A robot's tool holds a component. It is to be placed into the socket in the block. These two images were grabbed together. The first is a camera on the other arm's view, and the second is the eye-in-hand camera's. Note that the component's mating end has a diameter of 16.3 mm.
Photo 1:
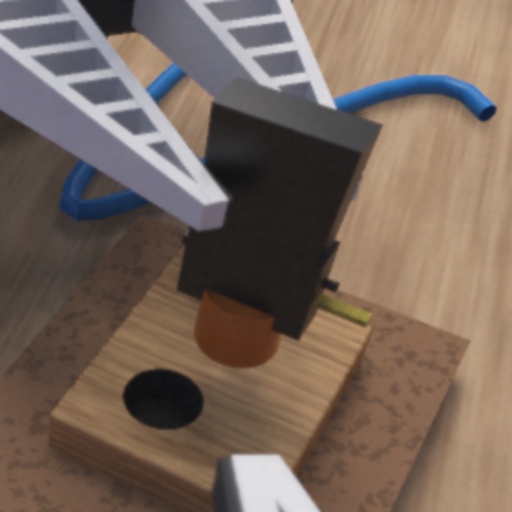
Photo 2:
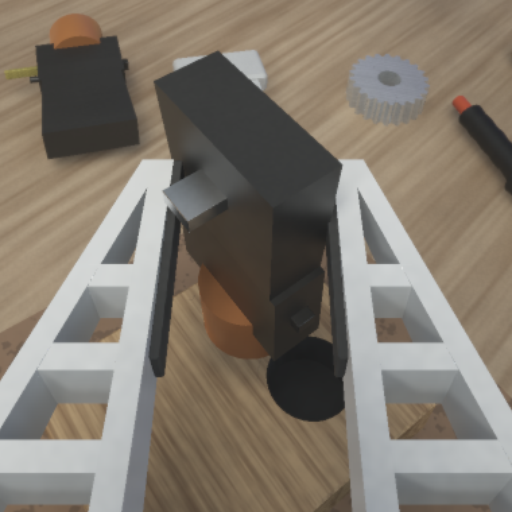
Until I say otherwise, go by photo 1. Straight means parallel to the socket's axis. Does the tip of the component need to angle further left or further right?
Further right
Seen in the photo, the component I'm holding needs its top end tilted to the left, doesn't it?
Yes
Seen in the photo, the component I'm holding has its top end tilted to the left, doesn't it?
No
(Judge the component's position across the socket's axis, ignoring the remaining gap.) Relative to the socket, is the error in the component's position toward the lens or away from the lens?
Away from the lens
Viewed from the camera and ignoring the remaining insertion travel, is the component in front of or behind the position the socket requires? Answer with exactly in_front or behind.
behind
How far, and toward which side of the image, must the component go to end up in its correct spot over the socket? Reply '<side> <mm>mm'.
left 11.6mm
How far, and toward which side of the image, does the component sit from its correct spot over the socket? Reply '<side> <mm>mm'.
right 11.6mm
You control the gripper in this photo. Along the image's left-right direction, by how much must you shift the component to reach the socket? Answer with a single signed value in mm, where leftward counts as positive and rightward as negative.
+11.6 mm
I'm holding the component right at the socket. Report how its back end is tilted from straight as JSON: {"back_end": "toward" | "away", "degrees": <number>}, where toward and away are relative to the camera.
{"back_end": "away", "degrees": 4}
